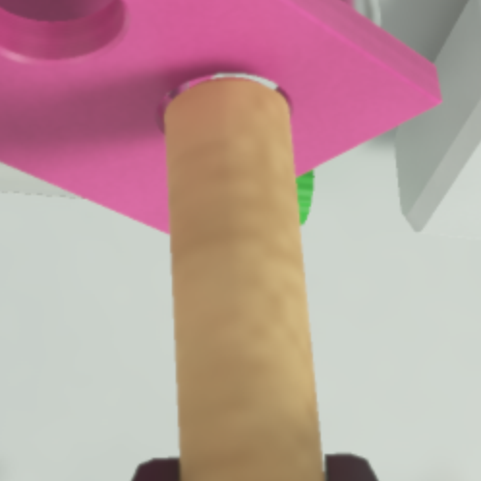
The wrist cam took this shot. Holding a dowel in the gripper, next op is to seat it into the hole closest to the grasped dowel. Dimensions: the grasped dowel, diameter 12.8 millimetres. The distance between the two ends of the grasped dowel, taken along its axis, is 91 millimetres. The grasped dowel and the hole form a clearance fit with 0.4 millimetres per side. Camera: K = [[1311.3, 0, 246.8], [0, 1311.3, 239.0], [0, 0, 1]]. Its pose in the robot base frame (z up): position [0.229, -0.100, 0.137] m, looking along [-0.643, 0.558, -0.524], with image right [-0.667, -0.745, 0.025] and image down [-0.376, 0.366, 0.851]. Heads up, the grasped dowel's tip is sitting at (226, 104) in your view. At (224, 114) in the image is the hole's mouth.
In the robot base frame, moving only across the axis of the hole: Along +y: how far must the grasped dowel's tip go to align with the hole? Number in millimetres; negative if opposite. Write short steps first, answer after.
Move right ≈ -0.3 mm, along [-0.64, -0.77, -0.06]
Move farther from the camera ≈ 3.6 mm, along [-0.77, 0.64, -0.07]
y: -0.3 × -0.77 + 3.6 × 0.64 = 2.5 mm
So: 2.5
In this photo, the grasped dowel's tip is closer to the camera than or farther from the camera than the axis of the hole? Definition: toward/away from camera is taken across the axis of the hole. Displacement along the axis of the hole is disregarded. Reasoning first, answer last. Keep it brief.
Tip at (226, 104), hole at (224, 114)
Gap along the axis ≈ 1.3 mm
Pushed straight in, it lands at (225, 94)
Its miss has a component of 19.3 px closer to the camera
Scale that way ≈ 5.32 px/mm
Offset = 19.3 / 5.32 = 3.6 mm
So: Closer
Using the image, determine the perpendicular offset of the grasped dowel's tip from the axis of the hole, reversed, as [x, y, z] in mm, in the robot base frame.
[-2.6, 2.5, -0.2]
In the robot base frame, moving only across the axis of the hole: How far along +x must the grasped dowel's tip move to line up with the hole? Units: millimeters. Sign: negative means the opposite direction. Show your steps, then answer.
Move right ≈ -0.3 mm, along [-0.64, -0.77, -0.06]
Move farther from the camera ≈ 3.6 mm, along [-0.77, 0.64, -0.07]
x: -0.3 × -0.64 + 3.6 × -0.77 = -2.6 mm
So: -2.6
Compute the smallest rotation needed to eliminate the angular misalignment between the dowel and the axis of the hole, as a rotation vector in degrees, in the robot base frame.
[1, -1, 0]
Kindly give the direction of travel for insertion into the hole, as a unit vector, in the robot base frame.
[0.09, 0.00, -1.00]
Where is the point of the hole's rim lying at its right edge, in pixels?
(288, 108)
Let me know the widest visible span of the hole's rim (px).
129
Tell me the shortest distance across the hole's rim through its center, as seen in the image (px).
71
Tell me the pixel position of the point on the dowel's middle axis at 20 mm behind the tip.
(238, 278)
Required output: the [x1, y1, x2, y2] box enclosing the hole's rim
[160, 76, 288, 148]
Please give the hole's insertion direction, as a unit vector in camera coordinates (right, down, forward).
[-0.08, -0.88, 0.47]
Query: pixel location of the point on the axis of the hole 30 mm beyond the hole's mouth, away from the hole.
(248, 377)
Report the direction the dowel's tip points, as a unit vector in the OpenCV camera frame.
[-0.07, -0.88, 0.47]
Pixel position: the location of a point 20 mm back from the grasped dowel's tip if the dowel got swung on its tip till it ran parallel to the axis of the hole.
(241, 278)
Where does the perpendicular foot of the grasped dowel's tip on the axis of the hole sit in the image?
(225, 124)
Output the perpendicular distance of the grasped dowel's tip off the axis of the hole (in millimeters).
3.6
